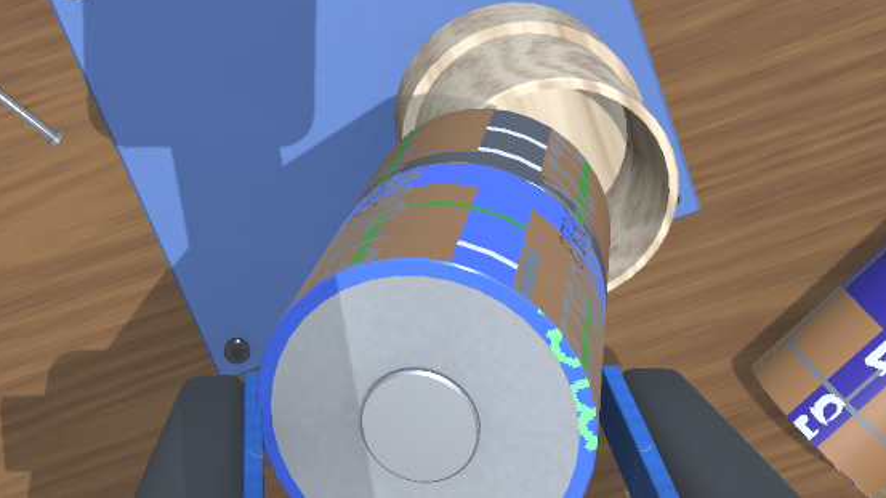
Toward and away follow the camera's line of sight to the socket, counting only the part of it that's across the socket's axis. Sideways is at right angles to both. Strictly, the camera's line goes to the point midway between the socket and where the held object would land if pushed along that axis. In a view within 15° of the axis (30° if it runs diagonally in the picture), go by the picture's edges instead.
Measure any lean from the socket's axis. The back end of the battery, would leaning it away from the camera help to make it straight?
Yes
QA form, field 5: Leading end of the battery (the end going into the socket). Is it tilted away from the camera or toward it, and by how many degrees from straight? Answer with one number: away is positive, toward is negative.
11°
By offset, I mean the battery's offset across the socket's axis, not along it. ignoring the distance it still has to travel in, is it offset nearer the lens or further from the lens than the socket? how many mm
nearer the lens, 9.4 mm
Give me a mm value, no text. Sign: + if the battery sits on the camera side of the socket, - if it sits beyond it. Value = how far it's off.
9.4
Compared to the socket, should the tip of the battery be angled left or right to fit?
Left.
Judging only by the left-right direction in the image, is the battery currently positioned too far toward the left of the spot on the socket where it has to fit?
Yes
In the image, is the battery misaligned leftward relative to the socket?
Yes
